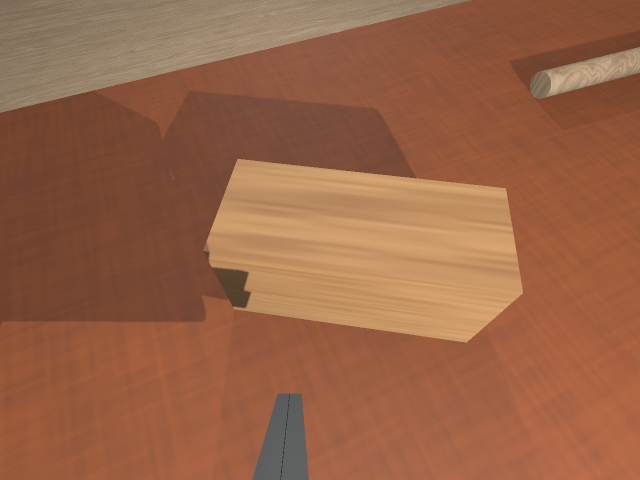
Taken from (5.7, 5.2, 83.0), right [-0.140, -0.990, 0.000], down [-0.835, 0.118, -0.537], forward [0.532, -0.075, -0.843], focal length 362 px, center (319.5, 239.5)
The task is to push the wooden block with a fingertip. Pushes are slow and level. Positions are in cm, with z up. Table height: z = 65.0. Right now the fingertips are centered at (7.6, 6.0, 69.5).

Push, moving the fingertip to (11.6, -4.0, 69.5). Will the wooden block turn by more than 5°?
Yes

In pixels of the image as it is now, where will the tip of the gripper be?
(517, 268)

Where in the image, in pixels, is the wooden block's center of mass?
(356, 254)

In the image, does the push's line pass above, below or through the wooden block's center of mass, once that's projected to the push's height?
Below it

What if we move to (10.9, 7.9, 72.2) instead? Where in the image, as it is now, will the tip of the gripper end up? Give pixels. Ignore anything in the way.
(216, 293)

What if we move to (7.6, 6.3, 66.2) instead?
(289, 420)

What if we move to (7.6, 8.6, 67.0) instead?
(228, 427)
